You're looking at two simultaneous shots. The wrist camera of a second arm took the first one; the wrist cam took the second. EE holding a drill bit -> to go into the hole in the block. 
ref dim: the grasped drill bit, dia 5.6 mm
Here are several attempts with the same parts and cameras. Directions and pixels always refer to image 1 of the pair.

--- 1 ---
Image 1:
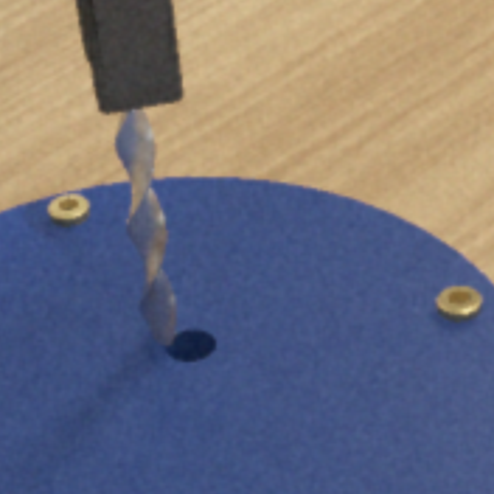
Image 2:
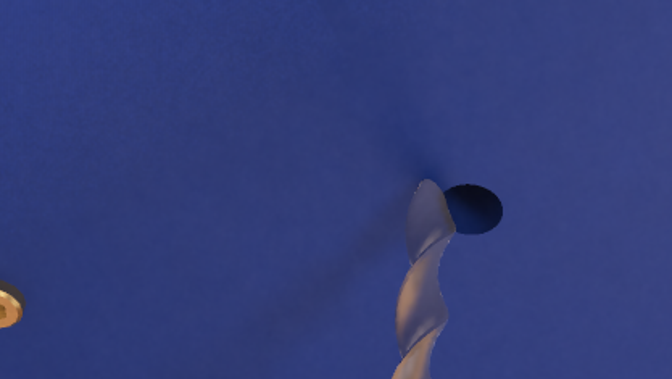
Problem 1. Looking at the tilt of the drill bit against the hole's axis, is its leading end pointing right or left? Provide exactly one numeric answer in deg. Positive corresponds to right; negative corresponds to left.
0.0
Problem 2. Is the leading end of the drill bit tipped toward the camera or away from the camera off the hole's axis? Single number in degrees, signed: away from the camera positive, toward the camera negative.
0.0
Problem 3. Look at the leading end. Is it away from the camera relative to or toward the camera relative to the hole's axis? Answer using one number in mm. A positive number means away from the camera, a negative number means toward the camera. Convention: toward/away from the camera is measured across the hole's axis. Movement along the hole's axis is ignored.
2
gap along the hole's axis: 1 mm

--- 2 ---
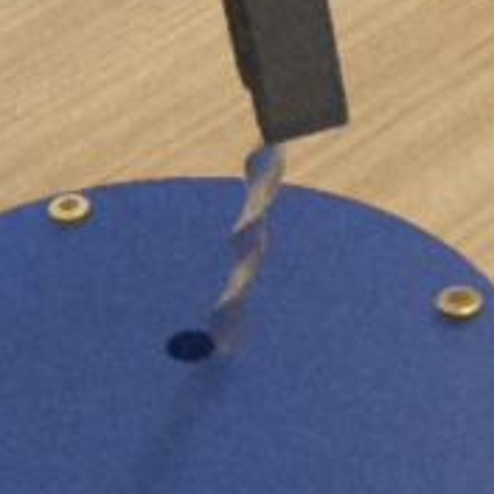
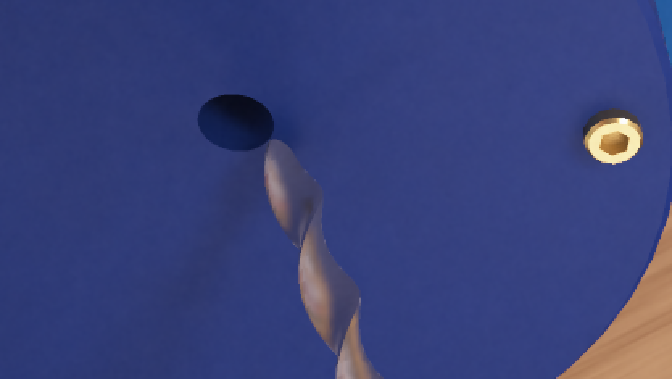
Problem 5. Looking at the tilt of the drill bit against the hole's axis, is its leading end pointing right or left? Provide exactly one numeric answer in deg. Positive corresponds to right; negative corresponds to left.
-14.9
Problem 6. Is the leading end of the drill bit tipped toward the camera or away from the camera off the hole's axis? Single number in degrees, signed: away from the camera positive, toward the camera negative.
5.2
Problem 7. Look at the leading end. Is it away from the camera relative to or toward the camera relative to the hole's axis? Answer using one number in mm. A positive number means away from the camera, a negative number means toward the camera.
-3
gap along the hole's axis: 2 mm

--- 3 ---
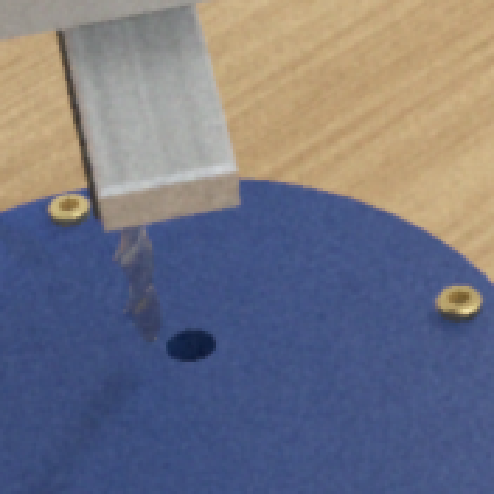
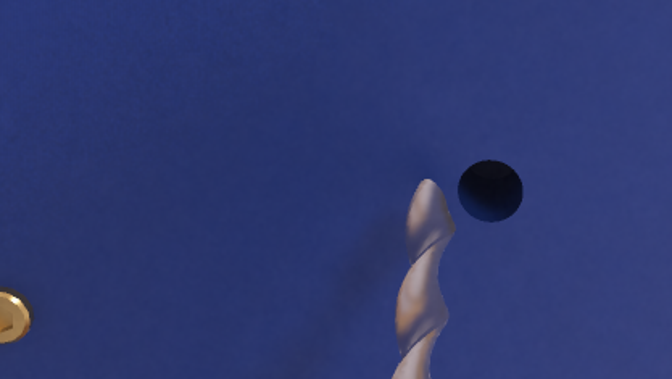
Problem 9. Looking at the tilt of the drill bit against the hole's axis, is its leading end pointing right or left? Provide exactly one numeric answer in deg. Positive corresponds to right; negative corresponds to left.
0.0
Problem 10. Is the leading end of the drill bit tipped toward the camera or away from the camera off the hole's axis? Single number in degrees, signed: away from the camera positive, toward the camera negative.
22.0
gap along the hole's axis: 4 mm

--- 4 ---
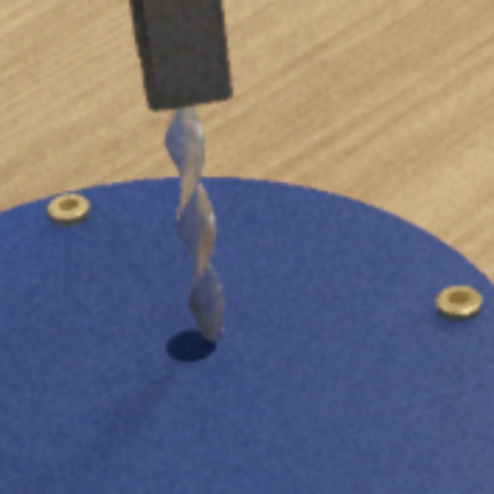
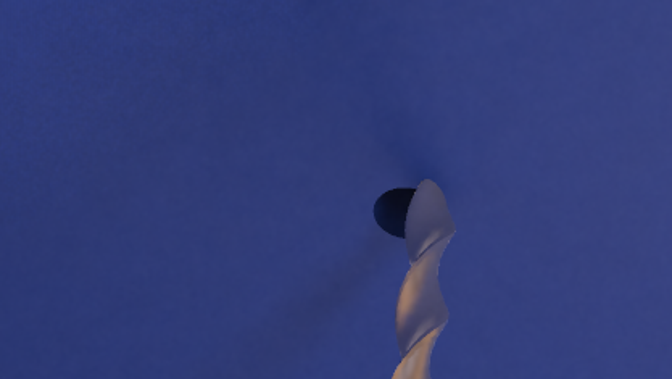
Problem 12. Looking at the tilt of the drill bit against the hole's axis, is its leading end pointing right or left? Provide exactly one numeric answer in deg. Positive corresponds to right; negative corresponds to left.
0.6
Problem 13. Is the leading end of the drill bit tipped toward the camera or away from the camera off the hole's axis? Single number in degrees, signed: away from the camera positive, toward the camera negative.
0.3
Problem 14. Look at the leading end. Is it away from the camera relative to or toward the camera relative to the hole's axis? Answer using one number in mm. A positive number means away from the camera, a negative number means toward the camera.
3
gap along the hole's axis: 0 mm
